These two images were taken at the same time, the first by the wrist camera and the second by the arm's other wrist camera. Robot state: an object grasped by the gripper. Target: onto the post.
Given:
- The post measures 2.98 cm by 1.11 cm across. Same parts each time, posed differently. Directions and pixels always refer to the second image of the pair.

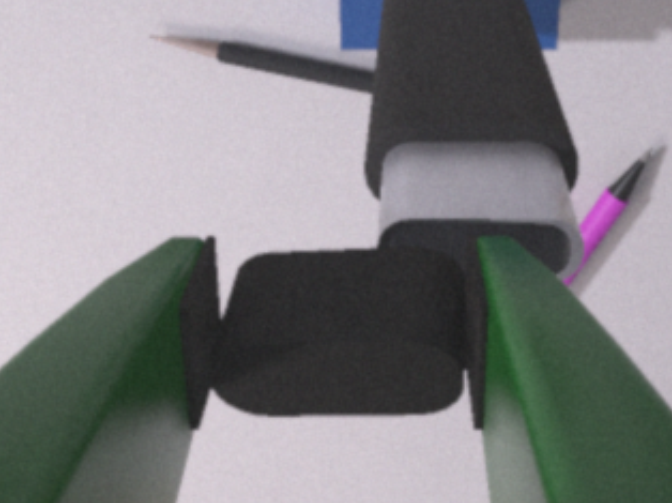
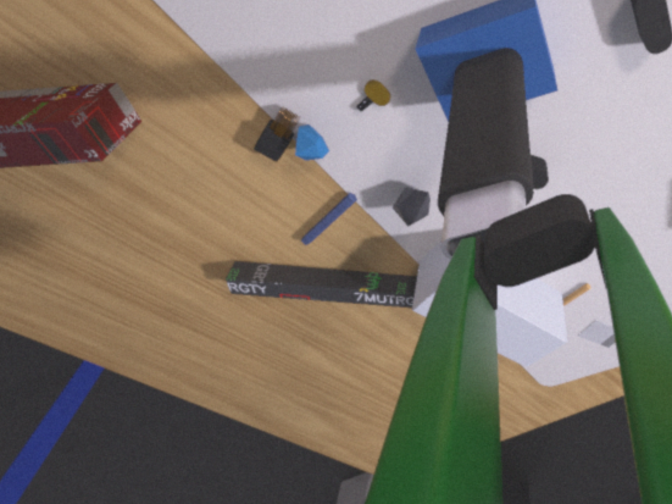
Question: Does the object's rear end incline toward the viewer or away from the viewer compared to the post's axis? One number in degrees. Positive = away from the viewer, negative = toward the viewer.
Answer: -10.9

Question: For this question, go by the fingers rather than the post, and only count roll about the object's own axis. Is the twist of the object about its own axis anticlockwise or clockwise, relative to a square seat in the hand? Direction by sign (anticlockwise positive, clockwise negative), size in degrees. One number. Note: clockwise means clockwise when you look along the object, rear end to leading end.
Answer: 8.3
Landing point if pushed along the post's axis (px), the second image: [535, 220]

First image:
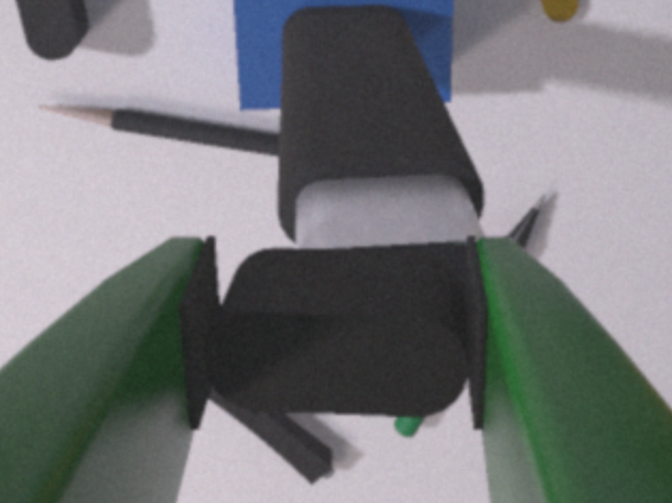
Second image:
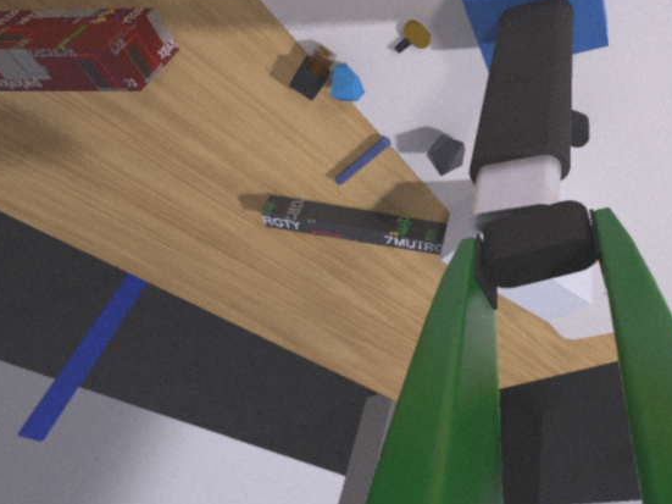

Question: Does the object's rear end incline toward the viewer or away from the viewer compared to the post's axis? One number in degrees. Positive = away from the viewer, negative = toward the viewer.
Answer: -2.9

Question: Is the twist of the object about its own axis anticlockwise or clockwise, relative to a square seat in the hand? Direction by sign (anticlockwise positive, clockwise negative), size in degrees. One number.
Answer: 0.0
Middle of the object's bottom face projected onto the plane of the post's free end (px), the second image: [535, 216]

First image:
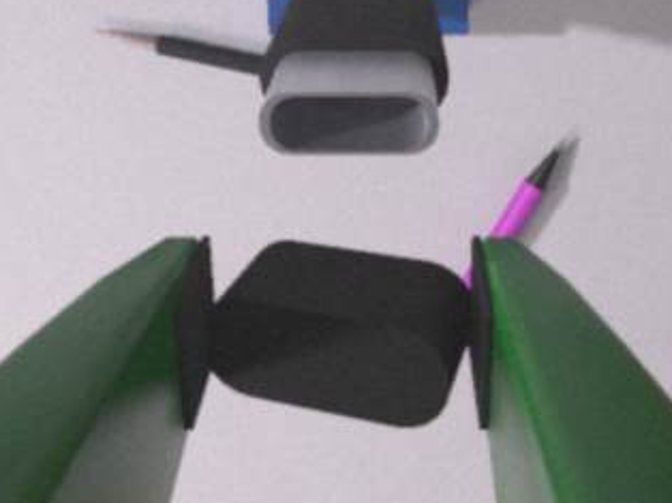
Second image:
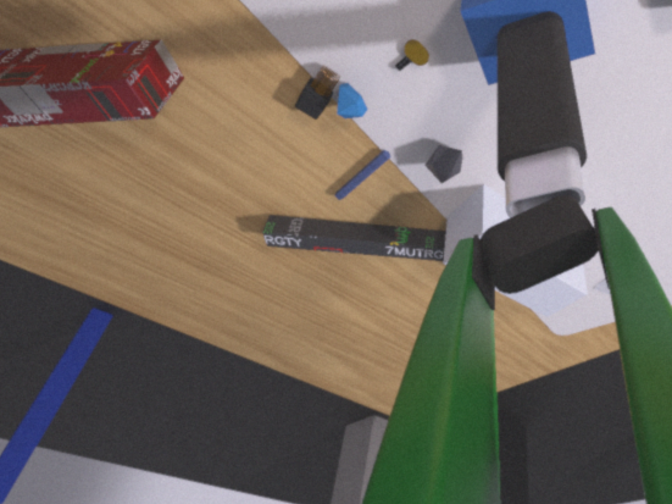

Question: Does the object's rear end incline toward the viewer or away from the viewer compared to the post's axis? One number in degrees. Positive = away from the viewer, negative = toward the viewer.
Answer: -2.9

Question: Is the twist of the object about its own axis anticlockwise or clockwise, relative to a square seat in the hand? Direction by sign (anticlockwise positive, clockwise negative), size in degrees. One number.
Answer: -0.1
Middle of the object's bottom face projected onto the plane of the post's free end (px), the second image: [526, 173]

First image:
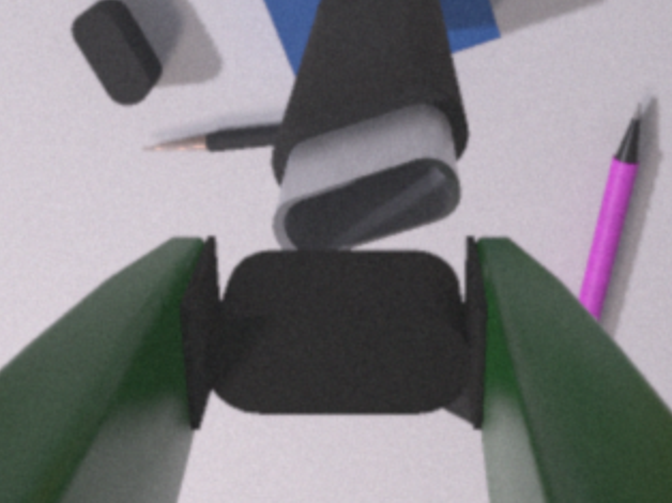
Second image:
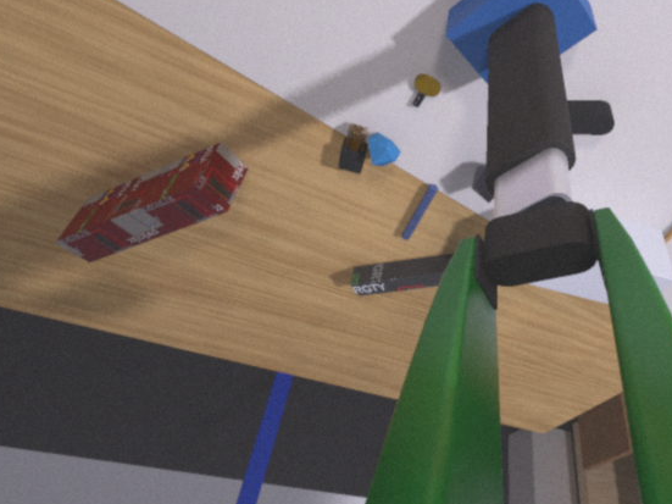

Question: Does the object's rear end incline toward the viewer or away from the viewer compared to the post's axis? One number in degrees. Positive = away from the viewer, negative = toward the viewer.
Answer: 0.0

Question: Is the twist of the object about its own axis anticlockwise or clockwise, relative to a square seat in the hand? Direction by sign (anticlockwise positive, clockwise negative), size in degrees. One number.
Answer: 0.0
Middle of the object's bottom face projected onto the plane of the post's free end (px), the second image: [535, 199]
